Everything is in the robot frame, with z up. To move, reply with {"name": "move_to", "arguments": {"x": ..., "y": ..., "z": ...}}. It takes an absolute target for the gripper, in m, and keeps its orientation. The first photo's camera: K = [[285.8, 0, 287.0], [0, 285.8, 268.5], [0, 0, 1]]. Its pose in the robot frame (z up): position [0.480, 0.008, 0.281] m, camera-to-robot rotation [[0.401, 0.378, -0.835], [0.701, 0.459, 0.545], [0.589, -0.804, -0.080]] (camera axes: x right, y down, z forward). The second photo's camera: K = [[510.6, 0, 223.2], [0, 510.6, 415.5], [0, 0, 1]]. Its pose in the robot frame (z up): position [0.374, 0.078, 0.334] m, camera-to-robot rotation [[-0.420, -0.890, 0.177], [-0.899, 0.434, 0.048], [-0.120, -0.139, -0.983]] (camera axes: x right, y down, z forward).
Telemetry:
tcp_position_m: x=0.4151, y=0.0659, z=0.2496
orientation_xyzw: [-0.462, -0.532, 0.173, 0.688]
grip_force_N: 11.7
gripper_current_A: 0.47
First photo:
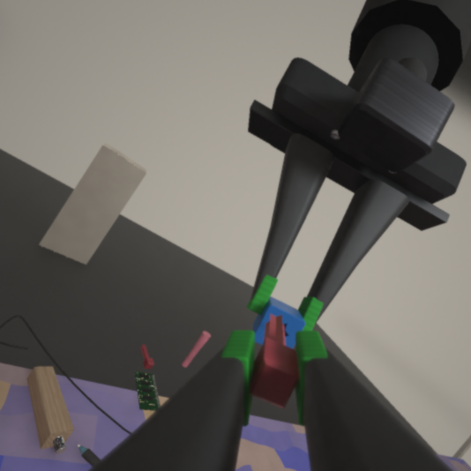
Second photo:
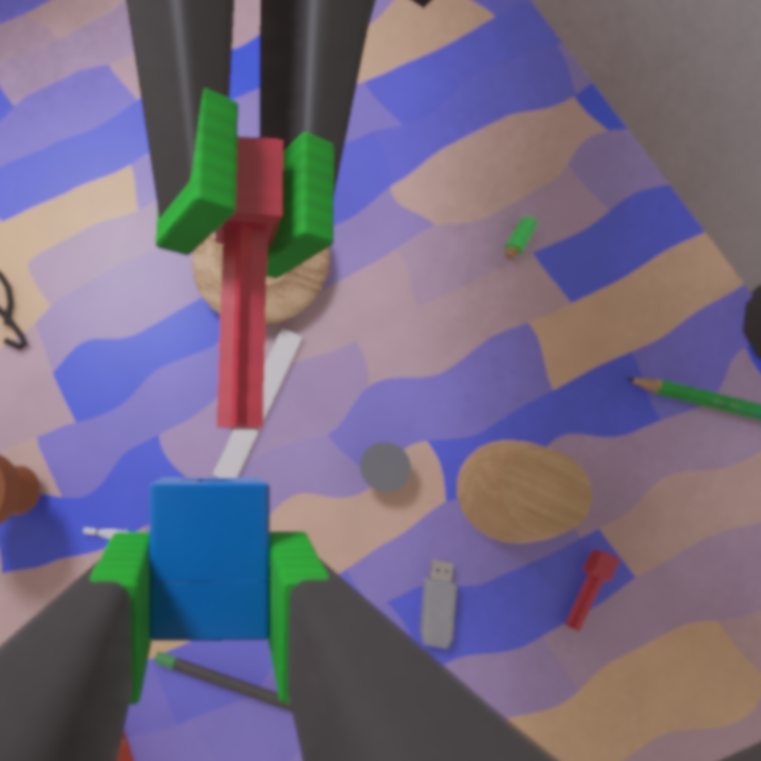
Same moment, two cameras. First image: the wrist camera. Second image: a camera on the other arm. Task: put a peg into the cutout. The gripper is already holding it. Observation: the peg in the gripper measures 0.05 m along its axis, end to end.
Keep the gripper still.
{"name": "move_to", "arguments": {"x": 0.4151, "y": 0.0659, "z": 0.2496}}

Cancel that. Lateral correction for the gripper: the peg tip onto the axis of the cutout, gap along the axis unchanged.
{"name": "move_to", "arguments": {"x": 0.4179, "y": 0.0710, "z": 0.2454}}
